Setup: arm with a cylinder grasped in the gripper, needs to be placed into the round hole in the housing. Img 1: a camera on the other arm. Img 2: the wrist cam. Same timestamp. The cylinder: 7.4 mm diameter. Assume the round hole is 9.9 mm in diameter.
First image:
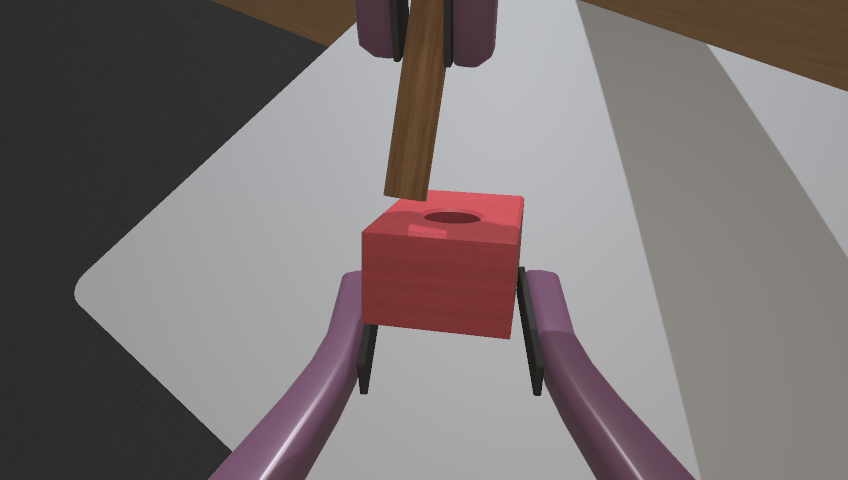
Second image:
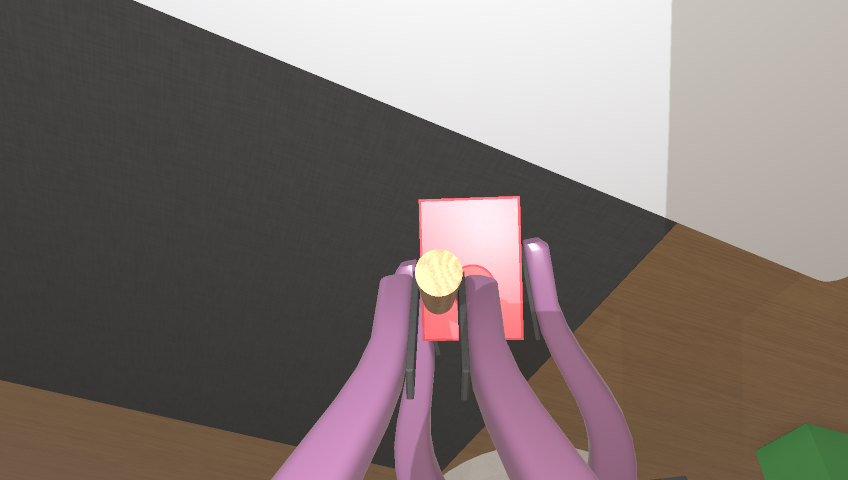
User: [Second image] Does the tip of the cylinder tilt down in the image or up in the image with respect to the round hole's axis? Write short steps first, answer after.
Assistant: Tip at x=438, y=298
30 mm back along its center line: x=438, y=284
If it were straight, that would be at x=425, y=317
The difference has a component of 33.0 px up in the image
At about 5.49 px/mm, that's 33.0 / 5.49 = 6.0 mm
Its back end leans asin(6.0 / 30) = 12° that way, so its tip points down in the image
=> down
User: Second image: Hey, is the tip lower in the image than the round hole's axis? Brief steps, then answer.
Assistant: Tip at x=438, y=298, round hole at x=472, y=287
Gap along the axis ≈ 2.9 mm
Pushed straight in, it lands at x=439, y=297
Its miss has a component of 10.1 px down in the image
Scale that way ≈ 4.2 px/mm
Offset = 10.1 / 4.2 = 2.4 mm
=> yes
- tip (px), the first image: x=404, y=198
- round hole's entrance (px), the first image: x=452, y=215
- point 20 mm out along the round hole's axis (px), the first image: x=457, y=95
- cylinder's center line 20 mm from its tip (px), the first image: x=422, y=79
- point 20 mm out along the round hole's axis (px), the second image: x=470, y=297
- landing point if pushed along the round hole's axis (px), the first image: x=404, y=214
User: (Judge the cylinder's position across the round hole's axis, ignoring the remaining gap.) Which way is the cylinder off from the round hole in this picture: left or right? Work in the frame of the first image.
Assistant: left
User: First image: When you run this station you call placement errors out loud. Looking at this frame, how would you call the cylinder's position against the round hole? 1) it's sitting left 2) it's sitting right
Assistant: 1
